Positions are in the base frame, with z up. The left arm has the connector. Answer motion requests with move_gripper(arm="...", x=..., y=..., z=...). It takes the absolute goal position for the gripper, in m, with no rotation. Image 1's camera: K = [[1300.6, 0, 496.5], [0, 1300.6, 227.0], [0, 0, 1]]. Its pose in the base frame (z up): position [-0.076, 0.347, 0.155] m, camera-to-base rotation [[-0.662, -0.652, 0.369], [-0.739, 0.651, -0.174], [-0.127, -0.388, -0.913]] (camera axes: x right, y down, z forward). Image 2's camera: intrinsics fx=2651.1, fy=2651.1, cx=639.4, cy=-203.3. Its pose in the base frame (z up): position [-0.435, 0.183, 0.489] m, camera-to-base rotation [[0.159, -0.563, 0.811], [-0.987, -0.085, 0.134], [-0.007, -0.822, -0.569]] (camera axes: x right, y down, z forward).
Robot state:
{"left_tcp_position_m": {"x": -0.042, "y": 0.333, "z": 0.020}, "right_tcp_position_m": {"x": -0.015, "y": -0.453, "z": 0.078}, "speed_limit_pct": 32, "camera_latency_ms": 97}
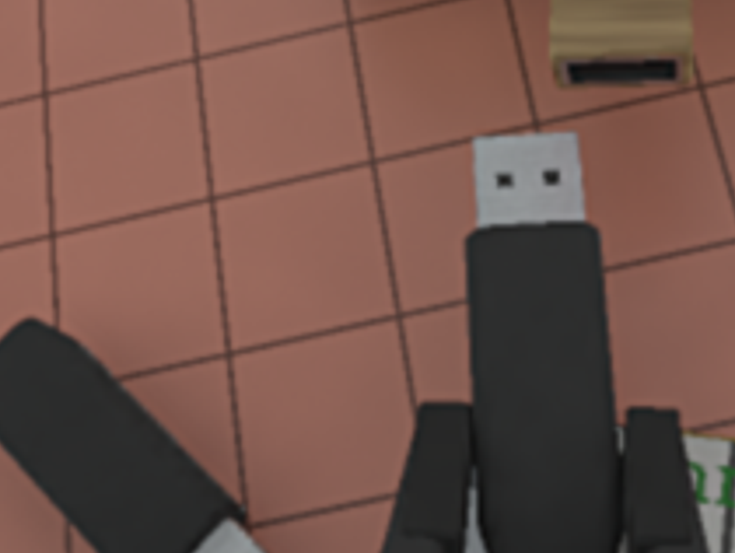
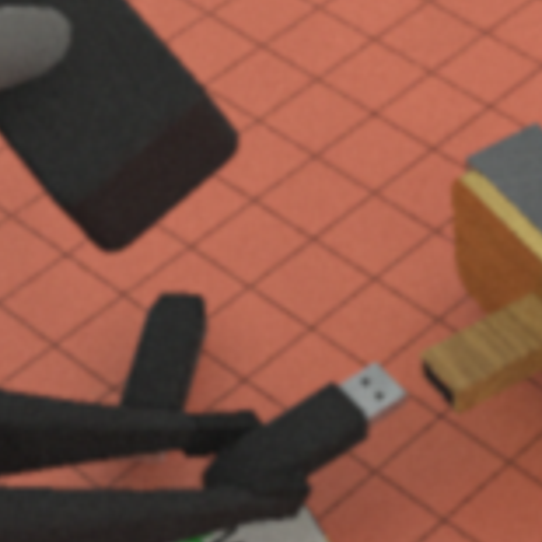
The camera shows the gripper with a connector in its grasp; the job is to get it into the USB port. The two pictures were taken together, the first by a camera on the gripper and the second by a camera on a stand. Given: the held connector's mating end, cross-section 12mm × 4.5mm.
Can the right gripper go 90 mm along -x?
move_gripper(arm="right", x=-0.105, y=-0.453, z=0.078)
